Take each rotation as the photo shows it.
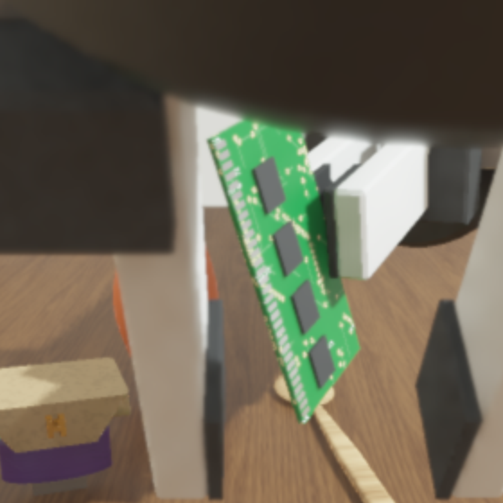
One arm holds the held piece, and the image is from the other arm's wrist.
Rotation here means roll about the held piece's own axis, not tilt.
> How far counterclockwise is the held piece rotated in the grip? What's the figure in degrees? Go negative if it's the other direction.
13
